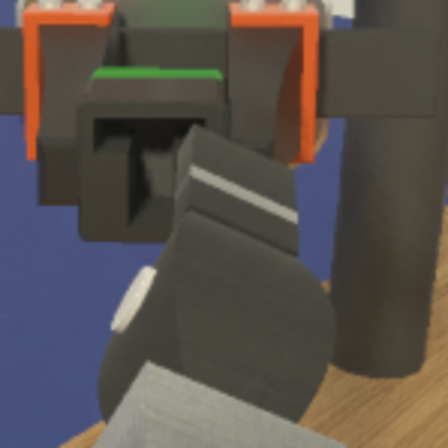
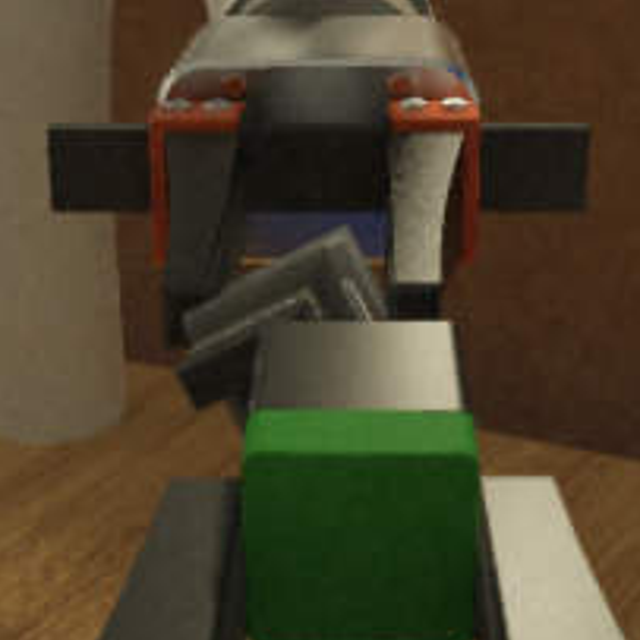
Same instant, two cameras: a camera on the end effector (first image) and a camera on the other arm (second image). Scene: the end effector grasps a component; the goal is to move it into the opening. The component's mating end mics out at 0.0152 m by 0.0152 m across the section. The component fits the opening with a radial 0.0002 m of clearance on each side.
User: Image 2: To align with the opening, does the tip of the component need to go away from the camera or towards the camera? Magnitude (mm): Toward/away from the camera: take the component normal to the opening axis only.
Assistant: towards, 1.8 mm
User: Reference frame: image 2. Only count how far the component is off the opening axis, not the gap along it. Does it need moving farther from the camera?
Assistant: No.
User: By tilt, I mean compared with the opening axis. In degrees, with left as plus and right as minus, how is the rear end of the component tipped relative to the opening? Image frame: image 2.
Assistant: -2°
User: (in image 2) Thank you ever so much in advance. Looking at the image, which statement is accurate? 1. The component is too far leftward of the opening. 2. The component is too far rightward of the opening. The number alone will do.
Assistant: 1
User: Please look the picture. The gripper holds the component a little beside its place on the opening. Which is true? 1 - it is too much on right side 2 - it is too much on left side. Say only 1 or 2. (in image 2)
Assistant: 2
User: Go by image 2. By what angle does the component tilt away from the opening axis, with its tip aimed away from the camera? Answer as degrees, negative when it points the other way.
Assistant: -17
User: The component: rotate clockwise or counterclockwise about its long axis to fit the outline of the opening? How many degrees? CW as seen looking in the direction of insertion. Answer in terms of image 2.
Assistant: counterclockwise, 27 degrees
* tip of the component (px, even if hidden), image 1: (218, 187)
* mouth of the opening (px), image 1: (150, 173)
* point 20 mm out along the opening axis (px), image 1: (142, 210)
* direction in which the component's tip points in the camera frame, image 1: [0.04, -0.56, 0.83]
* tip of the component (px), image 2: (270, 404)
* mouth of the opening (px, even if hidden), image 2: (360, 408)
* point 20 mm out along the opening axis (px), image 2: (360, 324)
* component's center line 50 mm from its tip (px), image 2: (295, 332)
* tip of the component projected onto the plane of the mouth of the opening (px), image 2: (268, 418)
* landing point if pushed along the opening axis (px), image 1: (218, 182)
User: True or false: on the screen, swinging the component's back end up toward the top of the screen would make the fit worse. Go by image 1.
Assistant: False
